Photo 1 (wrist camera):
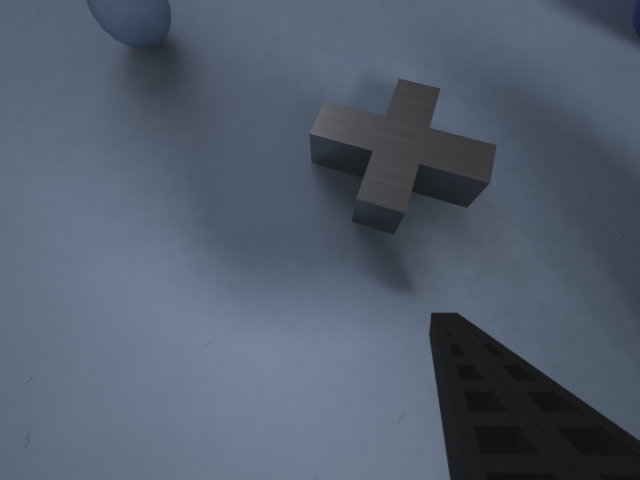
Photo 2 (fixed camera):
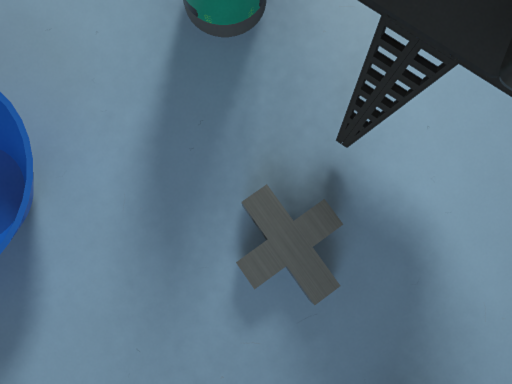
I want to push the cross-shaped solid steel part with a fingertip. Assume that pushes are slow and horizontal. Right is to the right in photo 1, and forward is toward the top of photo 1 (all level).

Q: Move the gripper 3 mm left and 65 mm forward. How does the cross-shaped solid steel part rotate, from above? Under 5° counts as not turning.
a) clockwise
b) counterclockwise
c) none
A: c

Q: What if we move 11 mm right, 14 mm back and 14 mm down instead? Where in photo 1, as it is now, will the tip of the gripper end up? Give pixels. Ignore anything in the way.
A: [464, 367]

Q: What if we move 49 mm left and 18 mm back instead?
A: [305, 380]

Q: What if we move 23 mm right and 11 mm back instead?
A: [516, 357]
